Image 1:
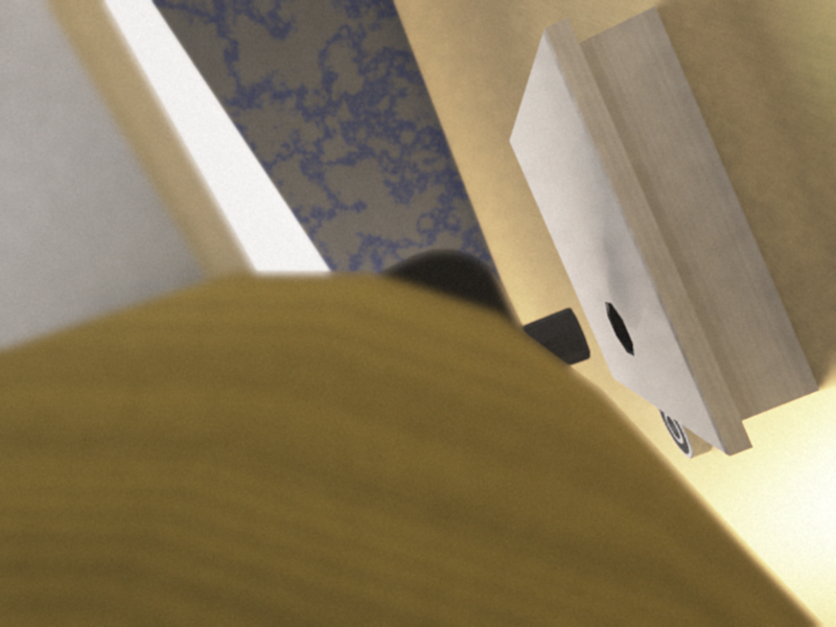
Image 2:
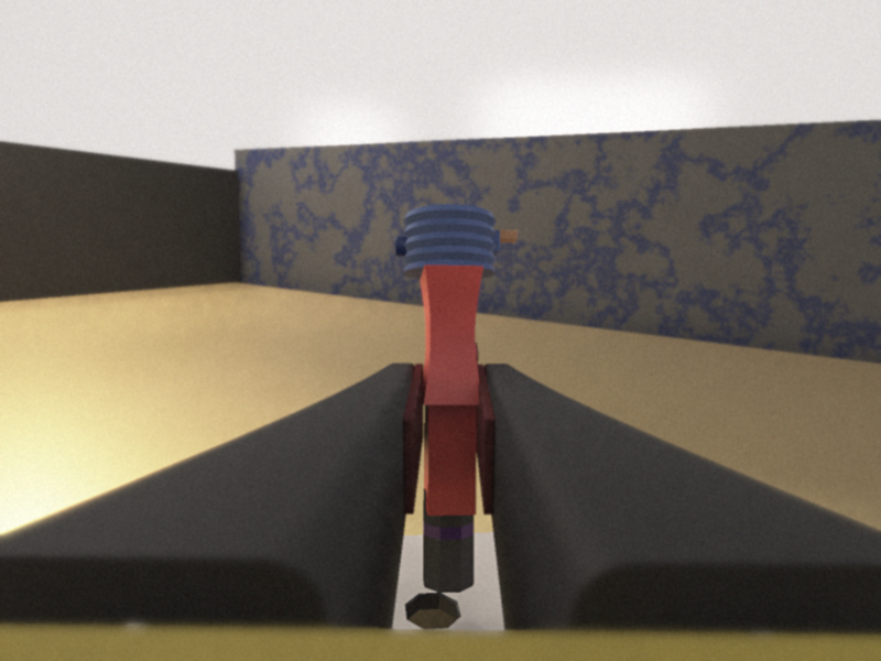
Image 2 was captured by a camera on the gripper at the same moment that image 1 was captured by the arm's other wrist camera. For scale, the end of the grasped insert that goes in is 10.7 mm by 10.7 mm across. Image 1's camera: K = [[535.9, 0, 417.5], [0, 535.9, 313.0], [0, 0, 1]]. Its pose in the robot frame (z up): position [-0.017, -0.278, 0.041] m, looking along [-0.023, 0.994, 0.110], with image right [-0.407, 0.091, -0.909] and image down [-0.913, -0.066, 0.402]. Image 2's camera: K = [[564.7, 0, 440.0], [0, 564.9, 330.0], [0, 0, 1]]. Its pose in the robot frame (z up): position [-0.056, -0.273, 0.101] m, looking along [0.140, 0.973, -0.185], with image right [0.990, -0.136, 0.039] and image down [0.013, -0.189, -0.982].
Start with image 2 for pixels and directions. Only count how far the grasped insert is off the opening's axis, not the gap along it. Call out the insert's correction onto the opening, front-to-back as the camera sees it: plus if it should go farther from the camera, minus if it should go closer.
+1.4 mm

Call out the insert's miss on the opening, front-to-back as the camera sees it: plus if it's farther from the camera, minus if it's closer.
-1.4 mm

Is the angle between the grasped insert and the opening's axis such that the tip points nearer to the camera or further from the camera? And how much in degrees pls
Nearer, 14°

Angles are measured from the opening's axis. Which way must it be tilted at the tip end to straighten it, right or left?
left

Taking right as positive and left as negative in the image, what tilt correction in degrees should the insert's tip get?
-2°
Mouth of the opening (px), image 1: [619, 328]
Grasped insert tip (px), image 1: [580, 332]
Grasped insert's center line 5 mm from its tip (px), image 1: [557, 340]
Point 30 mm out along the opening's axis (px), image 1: [487, 384]
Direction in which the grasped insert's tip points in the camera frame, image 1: [0.86, -0.37, -0.35]
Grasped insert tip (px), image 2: [447, 583]
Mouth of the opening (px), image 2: [432, 610]
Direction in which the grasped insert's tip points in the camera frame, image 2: [-0.01, 1.00, -0.06]
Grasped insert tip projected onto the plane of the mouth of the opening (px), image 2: [446, 615]
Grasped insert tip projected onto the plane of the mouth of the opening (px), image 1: [616, 316]
